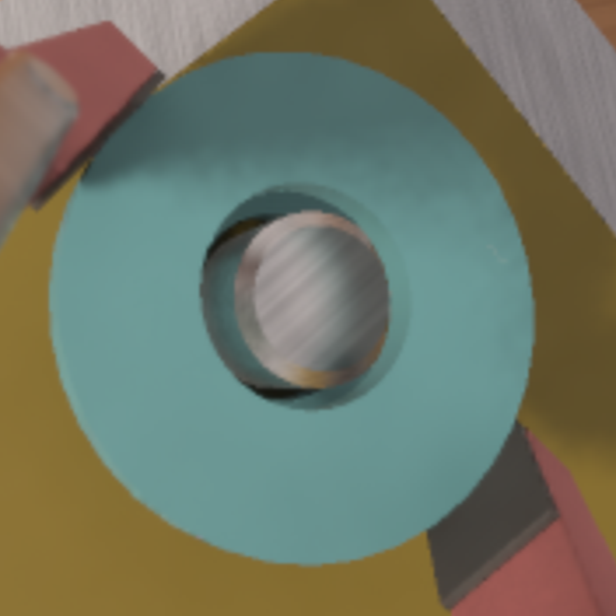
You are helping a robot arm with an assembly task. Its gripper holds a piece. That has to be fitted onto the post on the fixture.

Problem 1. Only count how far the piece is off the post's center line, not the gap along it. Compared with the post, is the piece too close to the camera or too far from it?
Too close
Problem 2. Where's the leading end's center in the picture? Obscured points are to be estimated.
[290, 298]
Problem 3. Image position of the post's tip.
[322, 297]
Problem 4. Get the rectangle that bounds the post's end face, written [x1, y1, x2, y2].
[254, 225, 389, 371]
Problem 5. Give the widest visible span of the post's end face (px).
147 px
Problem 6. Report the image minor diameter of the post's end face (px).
134 px
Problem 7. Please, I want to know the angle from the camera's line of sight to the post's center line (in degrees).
22°
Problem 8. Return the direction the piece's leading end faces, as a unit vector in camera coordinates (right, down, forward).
[-0.27, 0.25, 0.93]
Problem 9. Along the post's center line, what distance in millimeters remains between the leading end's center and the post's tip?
7 mm
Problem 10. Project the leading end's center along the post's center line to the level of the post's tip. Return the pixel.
[271, 302]
